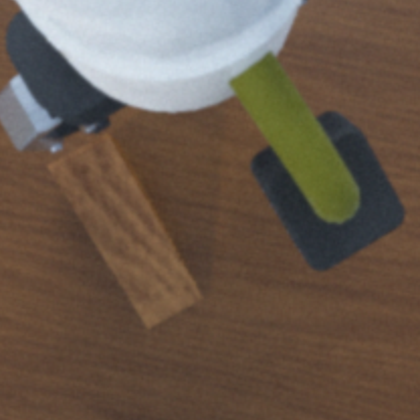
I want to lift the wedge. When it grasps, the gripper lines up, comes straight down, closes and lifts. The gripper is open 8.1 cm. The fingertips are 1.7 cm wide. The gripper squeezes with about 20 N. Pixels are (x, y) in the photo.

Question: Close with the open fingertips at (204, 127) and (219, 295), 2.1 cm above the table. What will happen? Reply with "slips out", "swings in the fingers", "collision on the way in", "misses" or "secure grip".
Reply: misses
